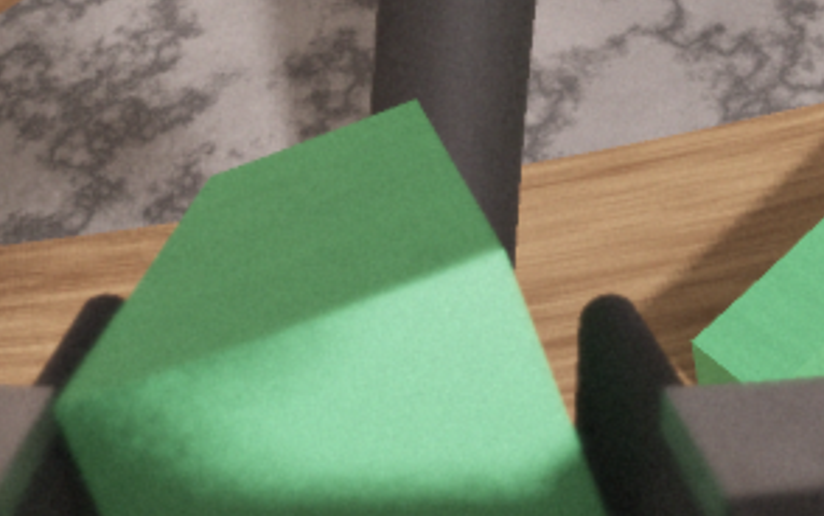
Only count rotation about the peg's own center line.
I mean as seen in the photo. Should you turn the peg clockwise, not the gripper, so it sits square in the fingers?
Yes

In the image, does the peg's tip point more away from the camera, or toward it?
Away

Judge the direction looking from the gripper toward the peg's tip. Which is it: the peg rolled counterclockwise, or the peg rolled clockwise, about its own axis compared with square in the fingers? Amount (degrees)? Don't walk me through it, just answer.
Counterclockwise, 21 degrees

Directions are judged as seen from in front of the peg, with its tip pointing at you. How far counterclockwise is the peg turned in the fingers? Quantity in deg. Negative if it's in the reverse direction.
-21
